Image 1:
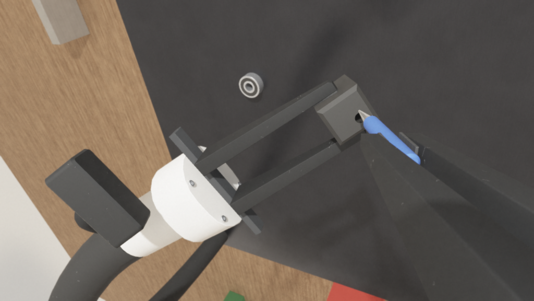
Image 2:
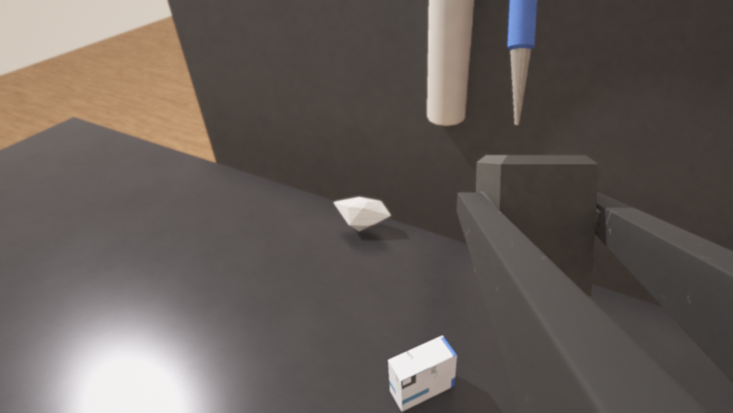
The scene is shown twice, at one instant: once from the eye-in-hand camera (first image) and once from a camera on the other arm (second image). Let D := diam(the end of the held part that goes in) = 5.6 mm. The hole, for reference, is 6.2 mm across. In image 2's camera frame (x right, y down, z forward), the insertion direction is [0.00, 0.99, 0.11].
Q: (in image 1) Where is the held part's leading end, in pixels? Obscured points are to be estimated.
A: [359, 110]

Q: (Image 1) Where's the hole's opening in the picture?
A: [360, 117]

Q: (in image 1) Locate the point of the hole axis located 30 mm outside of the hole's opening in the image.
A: [375, 134]

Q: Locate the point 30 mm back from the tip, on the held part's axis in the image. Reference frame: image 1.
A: [375, 128]

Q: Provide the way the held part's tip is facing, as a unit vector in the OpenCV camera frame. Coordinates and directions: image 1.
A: [0.00, -0.37, 0.93]

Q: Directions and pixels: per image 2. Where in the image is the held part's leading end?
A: [516, 124]

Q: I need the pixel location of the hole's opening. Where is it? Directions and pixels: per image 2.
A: [540, 155]

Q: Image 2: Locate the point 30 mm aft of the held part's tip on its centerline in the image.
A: [522, 19]

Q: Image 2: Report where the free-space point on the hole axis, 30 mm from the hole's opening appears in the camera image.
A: [544, 50]

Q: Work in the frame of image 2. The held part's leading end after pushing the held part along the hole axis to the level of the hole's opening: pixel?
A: [515, 155]

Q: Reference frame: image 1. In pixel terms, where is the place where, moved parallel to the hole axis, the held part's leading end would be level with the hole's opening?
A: [355, 106]

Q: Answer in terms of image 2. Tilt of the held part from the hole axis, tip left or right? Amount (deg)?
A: left, 1°
